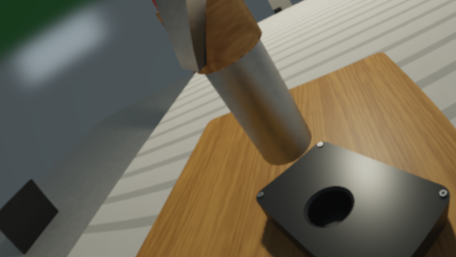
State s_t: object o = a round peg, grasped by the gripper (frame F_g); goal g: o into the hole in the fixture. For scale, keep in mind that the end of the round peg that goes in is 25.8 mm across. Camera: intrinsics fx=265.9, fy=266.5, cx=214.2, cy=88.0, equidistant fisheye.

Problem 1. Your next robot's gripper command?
Swing the round peg's back end 3 deg right and 8 deg farther from the camera, pivoting on its leading end. Move the round peg 0.7 cm right and 0.3 cm farther from the camera. Then guide it straight in.
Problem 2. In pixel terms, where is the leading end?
(288, 146)
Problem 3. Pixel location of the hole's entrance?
(328, 205)
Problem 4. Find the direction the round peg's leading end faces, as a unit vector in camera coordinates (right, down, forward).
[0.54, 0.76, 0.36]
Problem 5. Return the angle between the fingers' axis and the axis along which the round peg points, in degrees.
35
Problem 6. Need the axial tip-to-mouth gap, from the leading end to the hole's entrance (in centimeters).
5.5
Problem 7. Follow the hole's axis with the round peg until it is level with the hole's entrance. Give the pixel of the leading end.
(320, 214)
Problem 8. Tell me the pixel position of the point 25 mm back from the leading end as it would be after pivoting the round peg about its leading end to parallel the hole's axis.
(266, 104)
